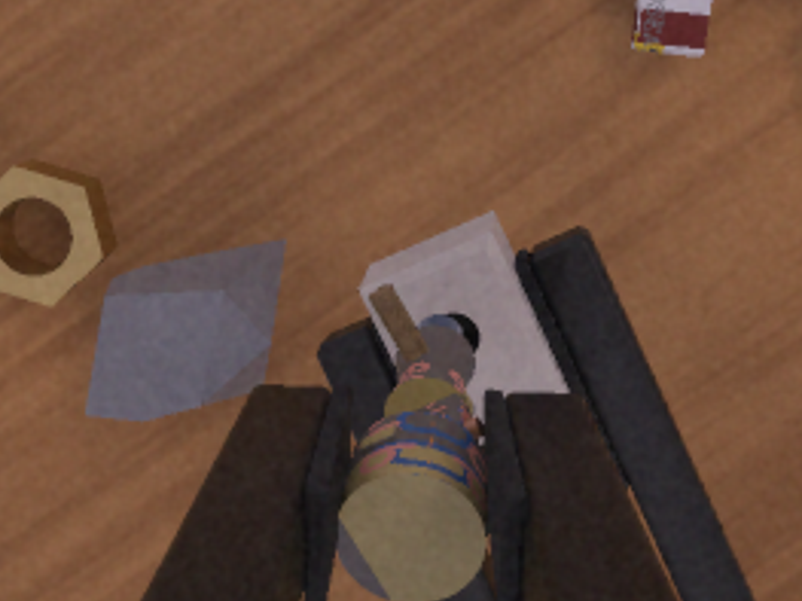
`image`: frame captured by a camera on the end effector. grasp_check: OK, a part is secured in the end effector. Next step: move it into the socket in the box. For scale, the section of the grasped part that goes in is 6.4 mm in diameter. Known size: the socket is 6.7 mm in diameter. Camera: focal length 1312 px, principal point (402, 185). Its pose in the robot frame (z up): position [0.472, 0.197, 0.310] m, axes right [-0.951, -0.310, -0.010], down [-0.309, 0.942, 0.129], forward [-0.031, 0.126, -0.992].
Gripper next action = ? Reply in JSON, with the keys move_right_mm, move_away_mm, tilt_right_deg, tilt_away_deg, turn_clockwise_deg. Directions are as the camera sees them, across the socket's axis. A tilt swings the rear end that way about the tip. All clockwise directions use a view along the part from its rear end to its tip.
{"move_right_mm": 2.0, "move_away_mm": 1.7, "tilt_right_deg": -2, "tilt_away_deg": -9, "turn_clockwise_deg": 0}

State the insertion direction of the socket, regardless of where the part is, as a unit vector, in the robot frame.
[-0.06, -0.07, -1.00]

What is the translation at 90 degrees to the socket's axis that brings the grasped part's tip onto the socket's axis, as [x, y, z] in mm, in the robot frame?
[-2.2, 1.5, 0.0]

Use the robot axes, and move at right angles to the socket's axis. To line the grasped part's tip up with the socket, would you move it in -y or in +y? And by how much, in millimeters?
+y, 1.5 mm
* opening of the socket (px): (454, 337)
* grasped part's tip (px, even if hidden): (439, 332)
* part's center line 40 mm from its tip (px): (415, 502)
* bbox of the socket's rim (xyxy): [429, 313, 479, 362]
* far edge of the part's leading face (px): (435, 349)
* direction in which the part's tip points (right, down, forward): [0.09, -0.32, 0.94]
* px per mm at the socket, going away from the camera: 7.2
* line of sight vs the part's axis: 26°
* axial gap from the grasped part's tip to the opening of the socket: 4.8 mm
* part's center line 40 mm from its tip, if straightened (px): (414, 445)
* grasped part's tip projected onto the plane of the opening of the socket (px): (441, 322)
